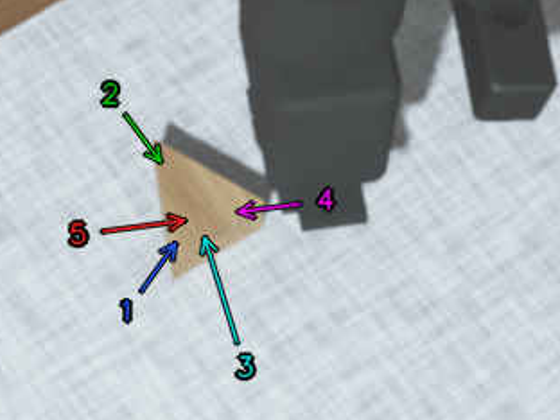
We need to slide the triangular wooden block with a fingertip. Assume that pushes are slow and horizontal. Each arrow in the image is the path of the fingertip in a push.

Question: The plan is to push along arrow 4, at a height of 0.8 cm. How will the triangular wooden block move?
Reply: It slides, and turns clockwise by about 10° (seen from above).
